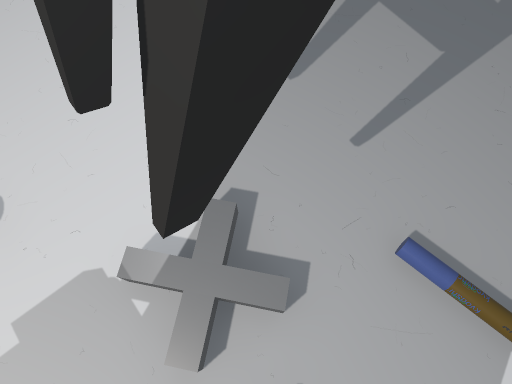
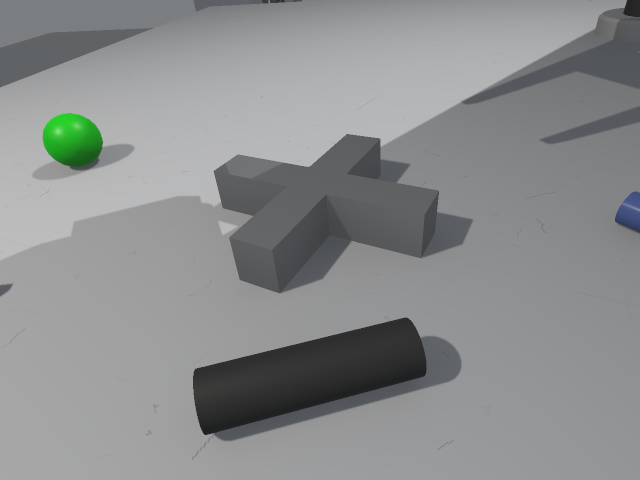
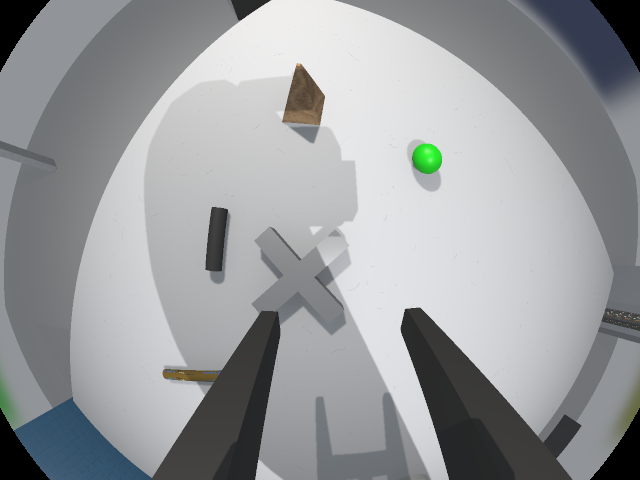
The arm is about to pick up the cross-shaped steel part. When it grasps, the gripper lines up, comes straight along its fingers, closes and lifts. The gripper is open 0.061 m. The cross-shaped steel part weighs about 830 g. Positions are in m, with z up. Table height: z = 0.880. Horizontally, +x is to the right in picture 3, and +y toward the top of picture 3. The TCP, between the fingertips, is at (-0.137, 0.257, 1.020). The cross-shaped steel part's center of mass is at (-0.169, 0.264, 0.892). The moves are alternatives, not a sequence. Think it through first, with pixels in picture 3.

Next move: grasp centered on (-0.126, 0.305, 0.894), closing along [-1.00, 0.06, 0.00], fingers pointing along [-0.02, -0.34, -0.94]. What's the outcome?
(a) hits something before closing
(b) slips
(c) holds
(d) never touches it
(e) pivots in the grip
Open fingertips: (311, 233) and (370, 237)
Their height above the table: 0.014 m
Way in: clear.
The fingers overlap it by 0.010 m from their tips.
They meet a corner or a slope.
That's too steep for friction to hold.
Answer: b

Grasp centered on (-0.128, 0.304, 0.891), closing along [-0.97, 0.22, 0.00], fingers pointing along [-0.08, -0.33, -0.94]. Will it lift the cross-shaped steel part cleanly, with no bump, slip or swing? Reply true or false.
Open fingertips: (310, 230) and (367, 243)
Their height above the table: 0.011 m
Way in: clear.
The fingers overlap it by 0.014 m from their tips.
They meet a corner or a slope.
That's too steep for friction to hold.
Answer: false
